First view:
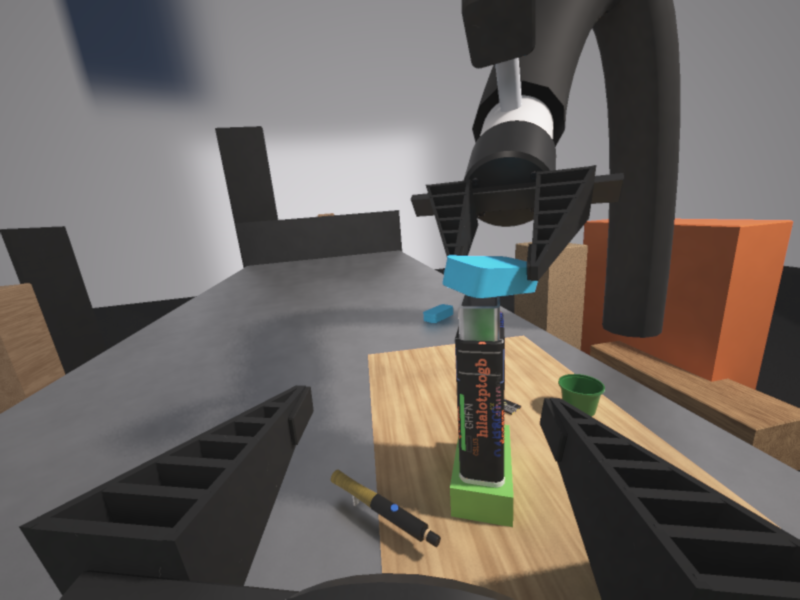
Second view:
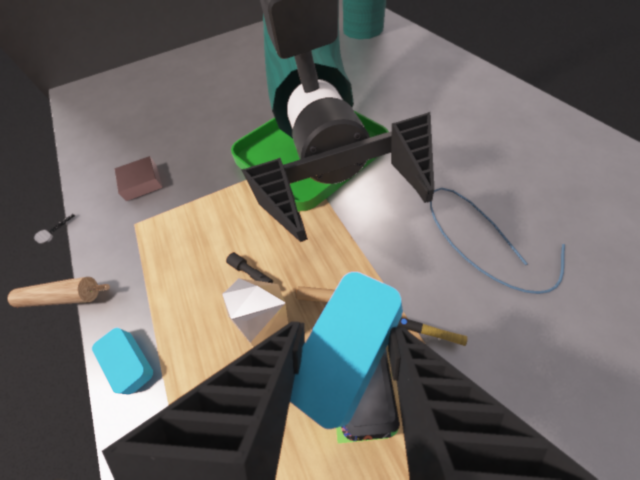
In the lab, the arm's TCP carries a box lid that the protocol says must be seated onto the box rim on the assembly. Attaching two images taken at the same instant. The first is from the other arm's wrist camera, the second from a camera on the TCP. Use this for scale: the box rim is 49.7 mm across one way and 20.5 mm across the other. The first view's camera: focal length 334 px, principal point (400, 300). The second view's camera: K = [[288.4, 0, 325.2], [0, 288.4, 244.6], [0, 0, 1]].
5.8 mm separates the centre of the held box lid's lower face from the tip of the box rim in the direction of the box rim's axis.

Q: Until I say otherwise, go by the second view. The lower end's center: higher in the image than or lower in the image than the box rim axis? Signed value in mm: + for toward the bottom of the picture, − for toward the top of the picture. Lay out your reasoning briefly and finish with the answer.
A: Lower end at (350, 348), box rim at (364, 364)
Gap along the axis ≈ 5.8 mm
Pushed straight on, it lands at (350, 351)
Its miss has a component of 13.7 px toward the top of the picture
Scale that way ≈ 2.46 px/mm
Offset = 13.7 / 2.46 = 5.6 mm
Answer: -5.6
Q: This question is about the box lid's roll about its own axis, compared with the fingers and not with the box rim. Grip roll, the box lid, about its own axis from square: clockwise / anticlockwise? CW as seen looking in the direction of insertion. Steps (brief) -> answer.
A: Across its lower end, its midline runs from (316, 412) to (380, 291)
Square in the fingers, that would run from (348, 425) to (351, 286)
So it's rolled about 28° clockwise
Answer: Clockwise
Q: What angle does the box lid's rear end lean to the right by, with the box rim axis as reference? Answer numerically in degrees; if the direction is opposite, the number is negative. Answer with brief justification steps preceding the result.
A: Lower end at (350, 348)
10 mm back along its center line: (345, 343)
If it were straight, that would be at (350, 342)
The difference has a component of 5.7 px to the left
At about 2.57 px/mm, that's 5.7 / 2.57 = 2.2 mm
Its rear end leans asin(2.2 / 10) = 13° that way, so its lower end points to the right
Answer: -13
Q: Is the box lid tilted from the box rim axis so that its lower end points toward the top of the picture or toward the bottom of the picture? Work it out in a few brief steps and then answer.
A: Lower end at (350, 348)
10 mm back along its center line: (345, 343)
If it were straight, that would be at (350, 342)
The difference has a component of 1.1 px toward the bottom of the picture
At about 2.65 px/mm, that's 1.1 / 2.65 = 0.4 mm
Its rear end leans asin(0.4 / 10) = 2° that way, so its lower end points toward the top of the picture
Answer: Up
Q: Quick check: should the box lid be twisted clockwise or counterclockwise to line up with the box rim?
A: counterclockwise
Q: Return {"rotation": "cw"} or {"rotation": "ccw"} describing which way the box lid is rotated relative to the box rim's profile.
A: {"rotation": "cw"}
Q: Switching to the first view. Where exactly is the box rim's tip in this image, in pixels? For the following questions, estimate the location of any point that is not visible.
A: (480, 295)
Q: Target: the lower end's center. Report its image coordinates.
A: (490, 287)
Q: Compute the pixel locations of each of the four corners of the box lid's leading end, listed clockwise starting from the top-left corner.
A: (437, 283), (501, 279), (538, 292), (475, 299)
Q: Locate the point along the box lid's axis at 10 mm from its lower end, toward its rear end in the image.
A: (494, 269)
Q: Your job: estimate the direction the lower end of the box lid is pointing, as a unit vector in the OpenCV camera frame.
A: [-0.14, 0.94, 0.30]
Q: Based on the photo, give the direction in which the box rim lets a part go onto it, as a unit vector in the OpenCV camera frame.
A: [0.08, 0.96, 0.26]
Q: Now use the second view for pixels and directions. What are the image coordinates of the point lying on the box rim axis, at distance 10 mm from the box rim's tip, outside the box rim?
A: (366, 360)
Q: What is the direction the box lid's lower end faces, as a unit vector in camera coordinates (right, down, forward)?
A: [0.28, 0.47, 0.84]
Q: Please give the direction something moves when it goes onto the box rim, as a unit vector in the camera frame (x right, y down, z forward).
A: [0.06, 0.52, 0.85]
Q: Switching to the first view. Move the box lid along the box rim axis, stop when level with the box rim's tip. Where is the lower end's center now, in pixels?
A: (490, 298)
